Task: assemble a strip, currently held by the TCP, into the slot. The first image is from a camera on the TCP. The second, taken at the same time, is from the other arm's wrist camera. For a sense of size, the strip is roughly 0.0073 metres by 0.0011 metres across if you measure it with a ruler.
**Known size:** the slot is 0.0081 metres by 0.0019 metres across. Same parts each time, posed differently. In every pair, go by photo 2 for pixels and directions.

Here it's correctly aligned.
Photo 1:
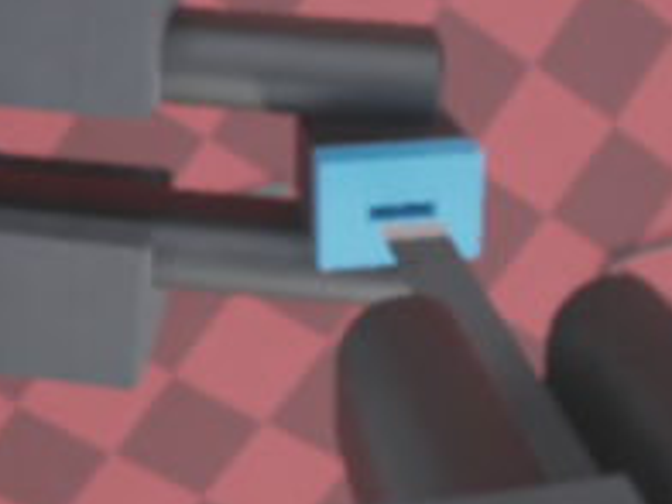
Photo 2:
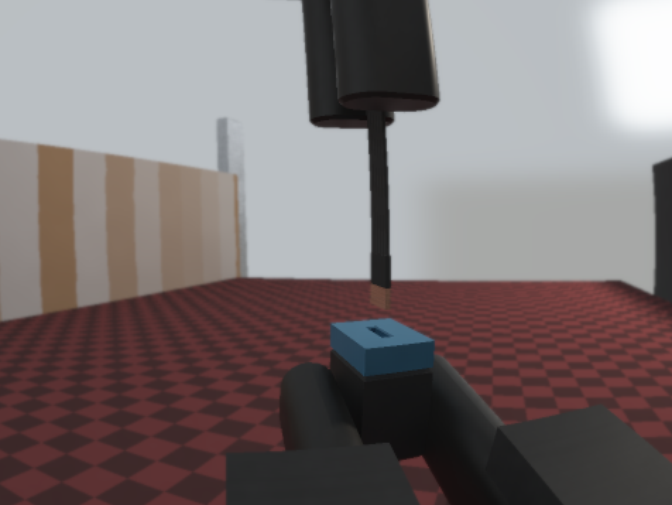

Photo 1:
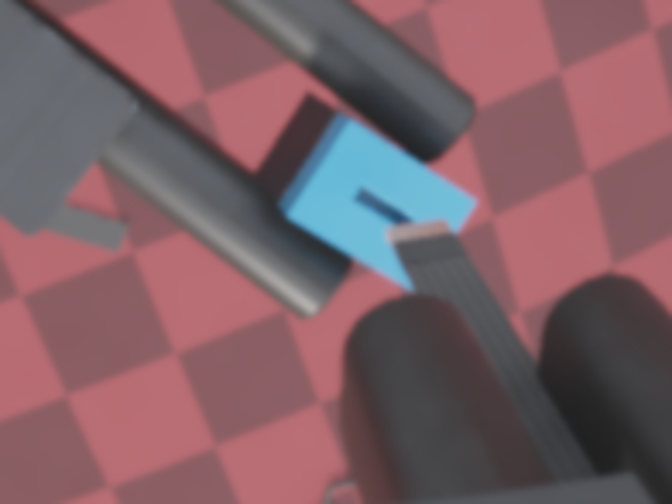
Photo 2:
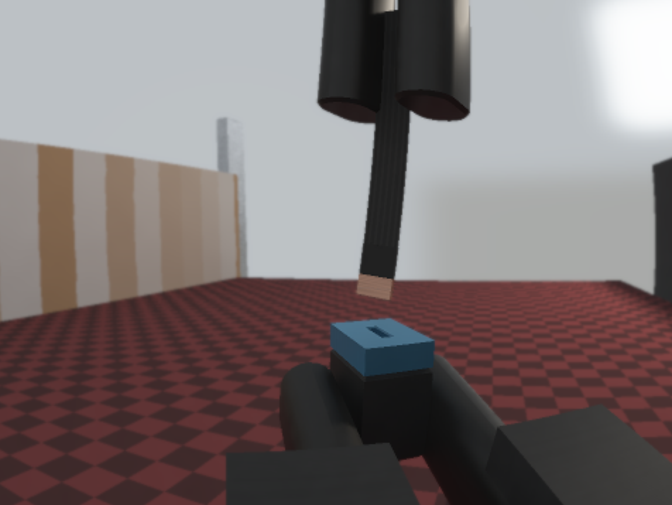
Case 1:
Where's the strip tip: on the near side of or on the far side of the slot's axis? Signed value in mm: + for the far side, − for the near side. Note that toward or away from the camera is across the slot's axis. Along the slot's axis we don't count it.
1.5
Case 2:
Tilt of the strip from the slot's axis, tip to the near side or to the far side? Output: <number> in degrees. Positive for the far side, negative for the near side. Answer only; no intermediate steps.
-3
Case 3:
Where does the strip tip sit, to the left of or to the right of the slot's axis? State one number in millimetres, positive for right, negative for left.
-1.2
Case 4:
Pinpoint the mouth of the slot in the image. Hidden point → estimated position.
(379, 331)
